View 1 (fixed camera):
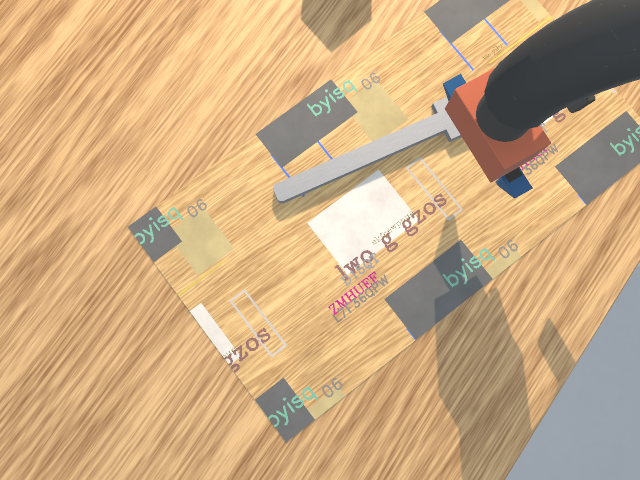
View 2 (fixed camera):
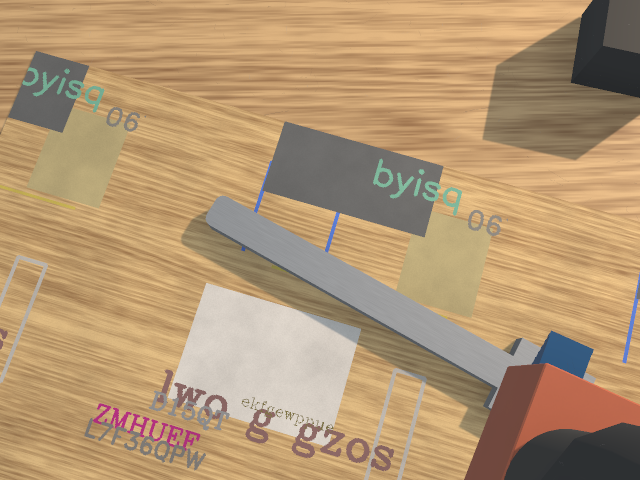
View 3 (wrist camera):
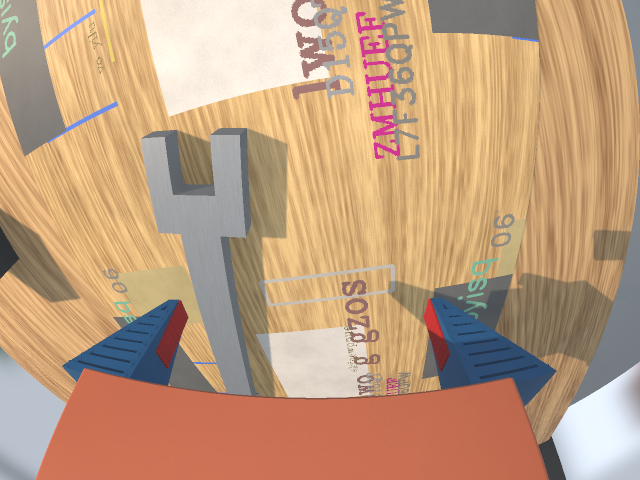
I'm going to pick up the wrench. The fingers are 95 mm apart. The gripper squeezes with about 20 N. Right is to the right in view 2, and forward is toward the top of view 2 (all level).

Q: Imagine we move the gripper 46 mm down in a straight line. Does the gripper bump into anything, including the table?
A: No.
